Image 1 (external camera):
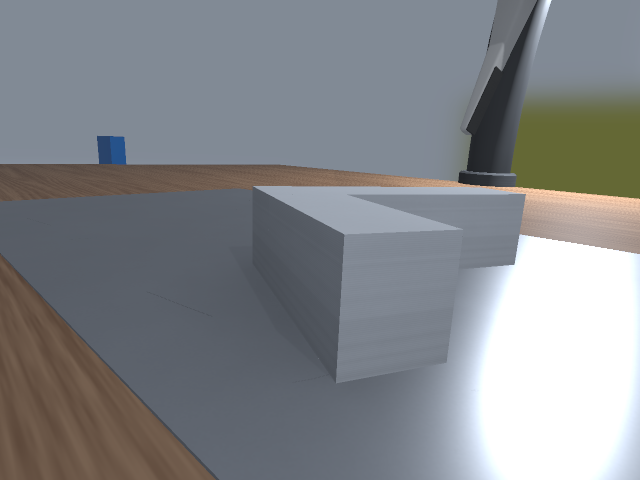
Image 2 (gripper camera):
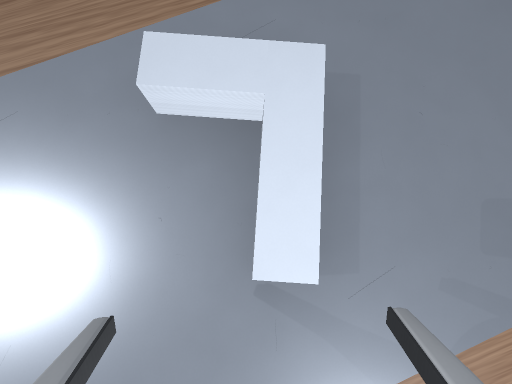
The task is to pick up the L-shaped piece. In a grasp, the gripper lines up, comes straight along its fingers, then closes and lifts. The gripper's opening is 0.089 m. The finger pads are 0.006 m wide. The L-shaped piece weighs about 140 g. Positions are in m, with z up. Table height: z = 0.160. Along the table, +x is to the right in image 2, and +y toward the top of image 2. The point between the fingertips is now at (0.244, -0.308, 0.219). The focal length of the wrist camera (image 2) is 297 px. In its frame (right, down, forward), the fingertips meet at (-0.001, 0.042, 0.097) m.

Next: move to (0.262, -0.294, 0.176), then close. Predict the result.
It's held firmly, and lifts cleanly.

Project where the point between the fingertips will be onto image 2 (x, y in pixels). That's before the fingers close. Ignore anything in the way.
(289, 264)
